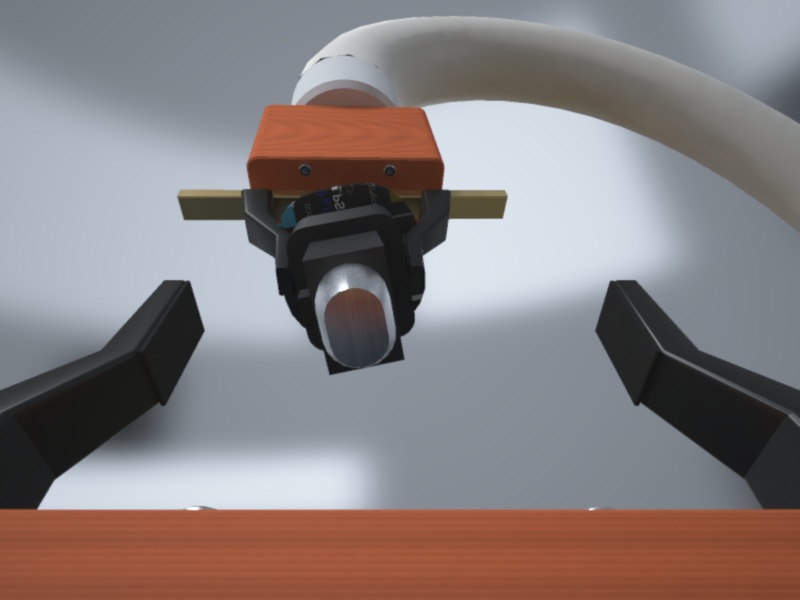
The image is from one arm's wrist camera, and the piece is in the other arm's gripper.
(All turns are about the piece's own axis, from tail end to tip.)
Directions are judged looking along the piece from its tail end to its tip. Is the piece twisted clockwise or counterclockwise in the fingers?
Clockwise
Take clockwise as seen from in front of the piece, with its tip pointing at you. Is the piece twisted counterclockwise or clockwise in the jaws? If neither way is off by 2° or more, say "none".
Counterclockwise
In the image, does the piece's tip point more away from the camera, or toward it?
Toward
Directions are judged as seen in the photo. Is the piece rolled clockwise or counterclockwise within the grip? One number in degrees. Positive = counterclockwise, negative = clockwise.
10
